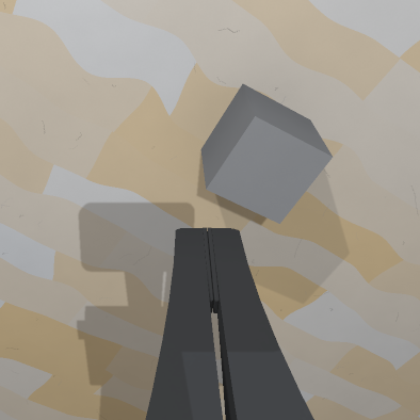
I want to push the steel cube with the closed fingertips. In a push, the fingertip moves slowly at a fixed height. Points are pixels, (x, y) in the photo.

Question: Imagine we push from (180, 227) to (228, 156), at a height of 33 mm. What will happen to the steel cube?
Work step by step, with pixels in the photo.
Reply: In the photo, it goes mostly up.
The center of mass is at (261, 152). Projected to the push's height, it's at (263, 160).
The push's line passes left of the center of mass.
Pushing up, left of the center of mass, turns it clockwise.
Answer: It slides, and turns clockwise by about 20° (seen from above).
